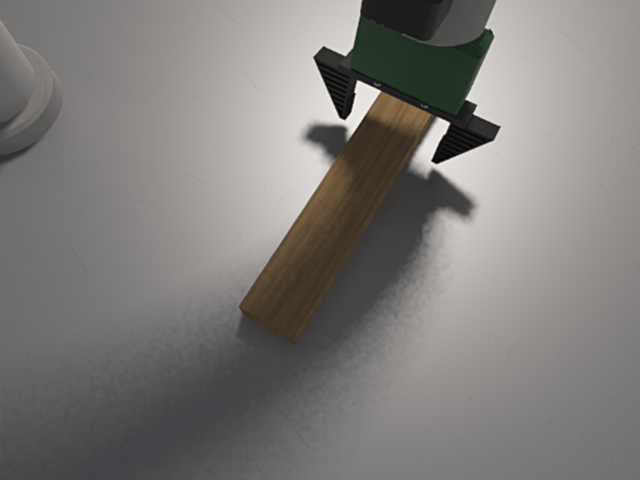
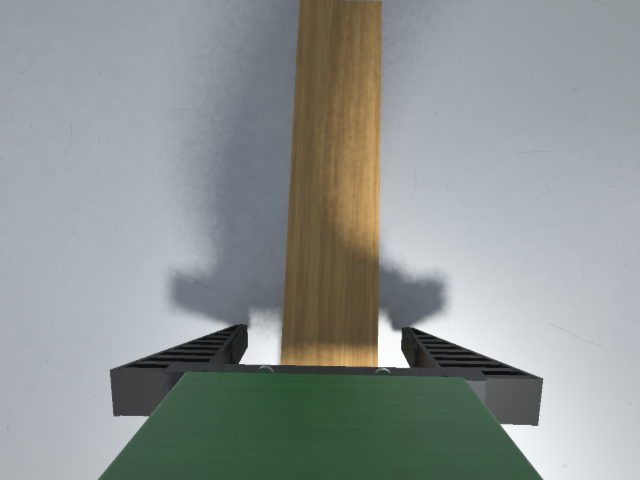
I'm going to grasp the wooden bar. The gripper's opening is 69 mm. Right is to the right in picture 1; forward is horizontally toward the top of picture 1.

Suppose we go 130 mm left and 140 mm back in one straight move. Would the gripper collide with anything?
Yes.
